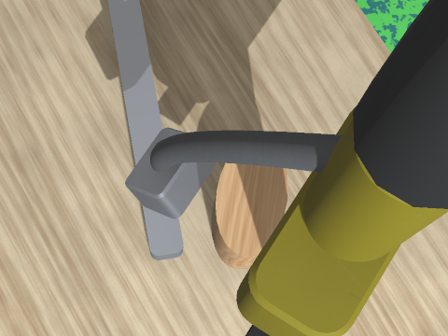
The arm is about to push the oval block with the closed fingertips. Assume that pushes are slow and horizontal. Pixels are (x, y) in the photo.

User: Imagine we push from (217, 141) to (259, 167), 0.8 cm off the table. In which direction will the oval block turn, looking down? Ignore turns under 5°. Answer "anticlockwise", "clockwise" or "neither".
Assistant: clockwise
